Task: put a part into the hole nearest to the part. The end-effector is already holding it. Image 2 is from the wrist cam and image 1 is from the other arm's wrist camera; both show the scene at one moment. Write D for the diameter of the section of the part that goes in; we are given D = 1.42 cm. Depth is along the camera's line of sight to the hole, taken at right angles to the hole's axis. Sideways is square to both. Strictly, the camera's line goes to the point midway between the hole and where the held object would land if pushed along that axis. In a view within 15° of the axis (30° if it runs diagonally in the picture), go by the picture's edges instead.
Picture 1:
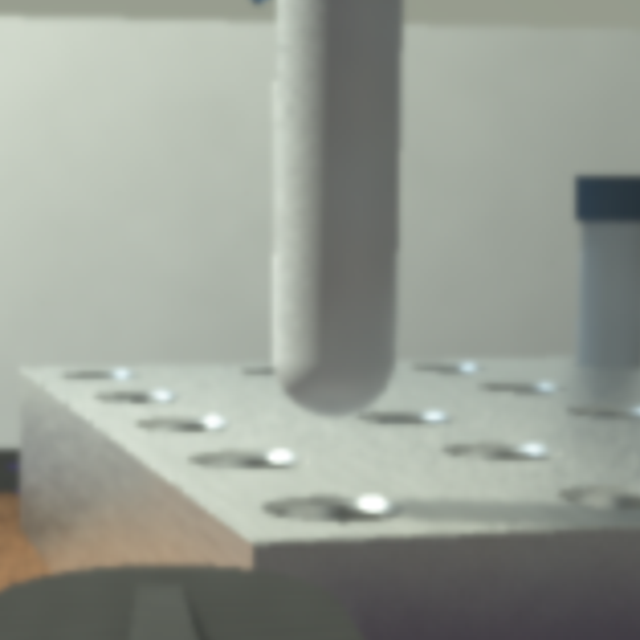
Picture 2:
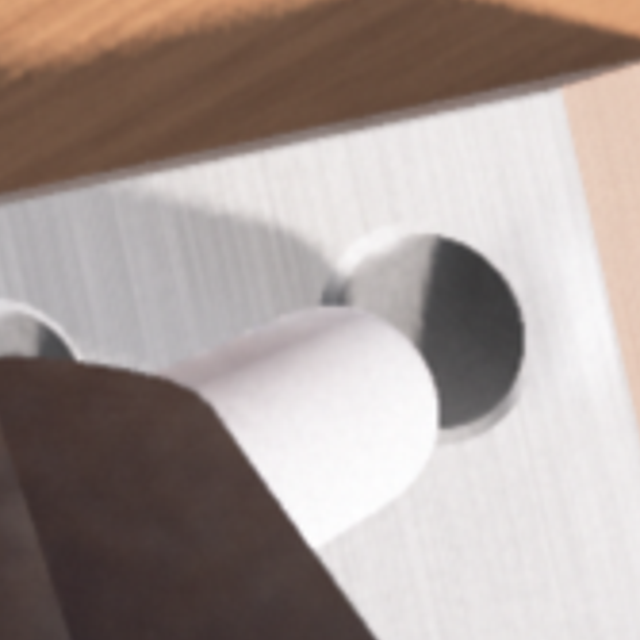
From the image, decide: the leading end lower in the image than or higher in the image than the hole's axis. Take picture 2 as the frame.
lower

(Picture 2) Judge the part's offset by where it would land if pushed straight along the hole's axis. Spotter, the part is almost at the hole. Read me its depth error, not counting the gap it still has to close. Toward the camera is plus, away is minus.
-1.0 mm

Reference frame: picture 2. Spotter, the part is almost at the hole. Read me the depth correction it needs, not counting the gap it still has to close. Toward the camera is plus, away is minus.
+1.0 mm
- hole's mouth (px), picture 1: (333, 508)
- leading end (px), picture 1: (333, 417)
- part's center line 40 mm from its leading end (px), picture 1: (338, 67)
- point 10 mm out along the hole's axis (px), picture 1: (334, 423)
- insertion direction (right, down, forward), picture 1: [0.00, 0.99, 0.12]
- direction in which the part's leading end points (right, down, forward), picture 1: [0.00, 0.99, 0.12]
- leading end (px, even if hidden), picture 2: (370, 389)
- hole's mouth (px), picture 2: (423, 334)
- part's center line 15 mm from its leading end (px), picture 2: (282, 435)
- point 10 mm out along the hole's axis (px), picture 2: (372, 359)
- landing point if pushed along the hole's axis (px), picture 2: (423, 361)
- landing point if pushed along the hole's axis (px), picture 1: (332, 505)
